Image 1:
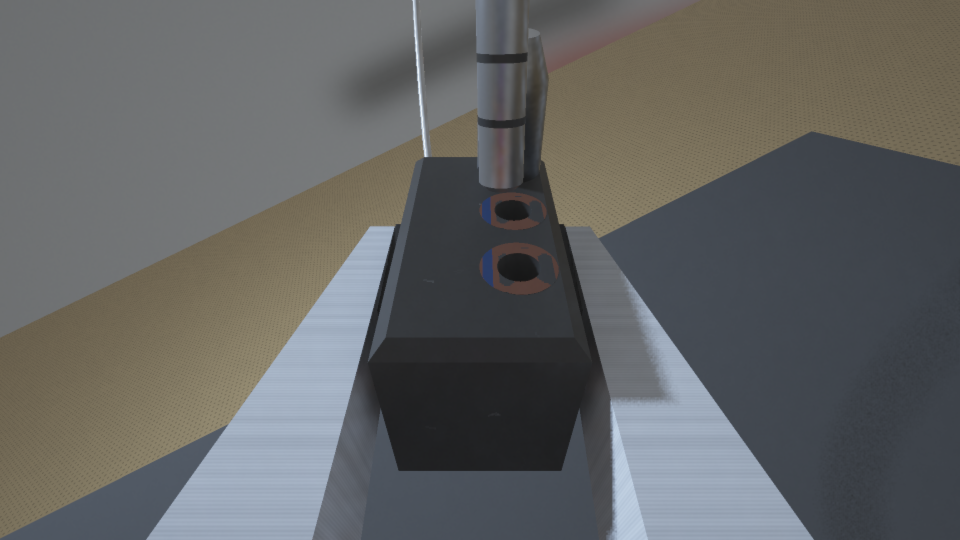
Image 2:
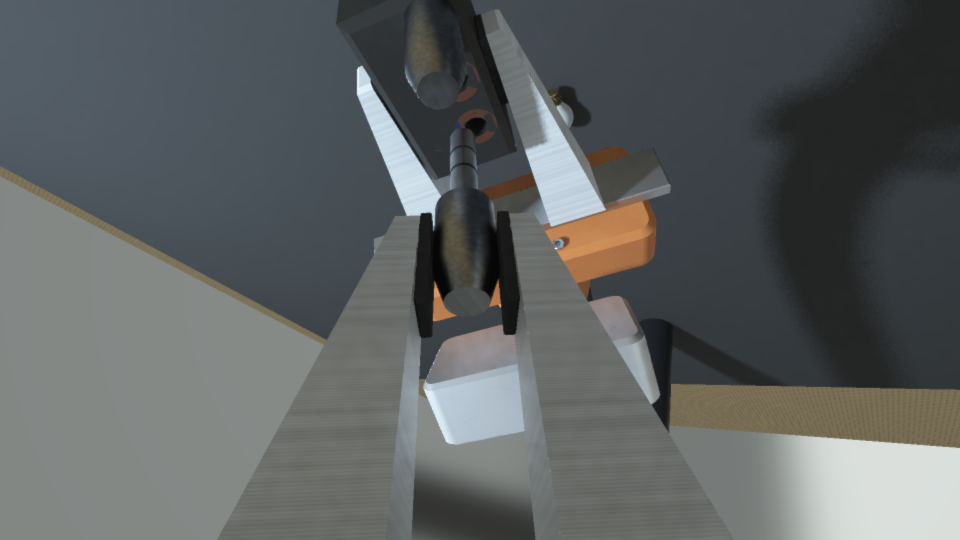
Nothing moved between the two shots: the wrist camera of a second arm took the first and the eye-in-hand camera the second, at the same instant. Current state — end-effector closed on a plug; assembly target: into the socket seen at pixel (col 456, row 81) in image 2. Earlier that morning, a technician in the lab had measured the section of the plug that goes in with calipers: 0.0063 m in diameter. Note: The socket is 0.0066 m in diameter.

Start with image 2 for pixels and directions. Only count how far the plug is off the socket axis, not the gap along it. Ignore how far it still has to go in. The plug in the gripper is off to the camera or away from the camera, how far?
Away from the camera, 9.4 mm.

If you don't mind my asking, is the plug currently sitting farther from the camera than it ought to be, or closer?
farther

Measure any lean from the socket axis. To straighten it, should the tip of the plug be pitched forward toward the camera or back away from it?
The tip should be pitched forward toward the camera.

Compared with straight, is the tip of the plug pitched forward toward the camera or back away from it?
The tip is pitched back away from the camera.
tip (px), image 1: (500, 187)
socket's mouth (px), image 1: (512, 210)
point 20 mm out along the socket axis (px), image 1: (519, 94)
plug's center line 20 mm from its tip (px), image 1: (502, 29)
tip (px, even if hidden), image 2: (462, 137)
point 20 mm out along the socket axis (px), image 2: (464, 133)
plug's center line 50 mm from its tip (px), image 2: (466, 282)
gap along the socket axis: 9.9 mm
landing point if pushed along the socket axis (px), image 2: (459, 113)
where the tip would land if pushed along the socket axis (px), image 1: (498, 241)
